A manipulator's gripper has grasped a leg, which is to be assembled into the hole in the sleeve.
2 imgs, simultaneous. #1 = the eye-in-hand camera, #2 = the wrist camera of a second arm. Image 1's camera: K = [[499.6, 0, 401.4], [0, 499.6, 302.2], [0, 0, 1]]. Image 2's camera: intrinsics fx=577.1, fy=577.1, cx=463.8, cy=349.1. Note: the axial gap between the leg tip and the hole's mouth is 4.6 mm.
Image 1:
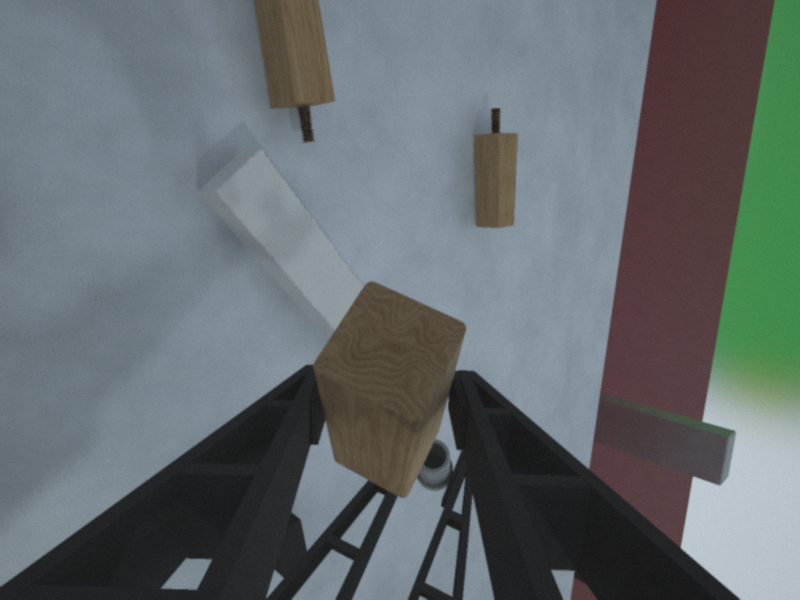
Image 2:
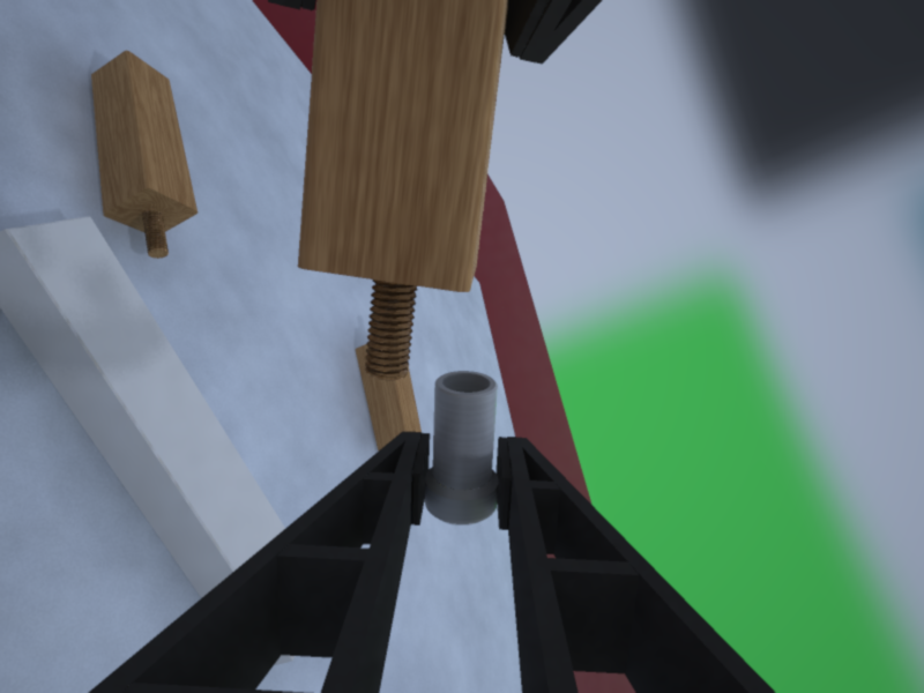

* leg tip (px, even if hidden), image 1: (387, 456)
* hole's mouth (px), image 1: (433, 455)
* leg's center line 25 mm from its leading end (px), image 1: (388, 437)
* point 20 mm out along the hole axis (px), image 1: (432, 441)
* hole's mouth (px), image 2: (466, 382)
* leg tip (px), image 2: (386, 372)
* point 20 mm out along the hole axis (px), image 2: (470, 282)
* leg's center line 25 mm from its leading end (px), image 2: (400, 233)
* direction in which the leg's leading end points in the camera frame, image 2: [-0.13, 0.94, 0.31]
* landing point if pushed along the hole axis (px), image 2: (386, 395)
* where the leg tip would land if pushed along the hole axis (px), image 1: (388, 459)
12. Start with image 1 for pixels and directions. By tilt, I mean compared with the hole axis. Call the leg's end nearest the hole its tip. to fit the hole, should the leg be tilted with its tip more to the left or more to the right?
right
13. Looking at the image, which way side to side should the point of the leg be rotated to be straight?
Right
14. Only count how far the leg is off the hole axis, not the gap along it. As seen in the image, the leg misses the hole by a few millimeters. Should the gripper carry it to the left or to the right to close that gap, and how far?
To the right, 16 mm
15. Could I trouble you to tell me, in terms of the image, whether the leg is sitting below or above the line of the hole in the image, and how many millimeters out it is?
Below, 1 mm
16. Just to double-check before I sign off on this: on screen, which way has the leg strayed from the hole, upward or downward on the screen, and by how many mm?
Downward, 1 mm
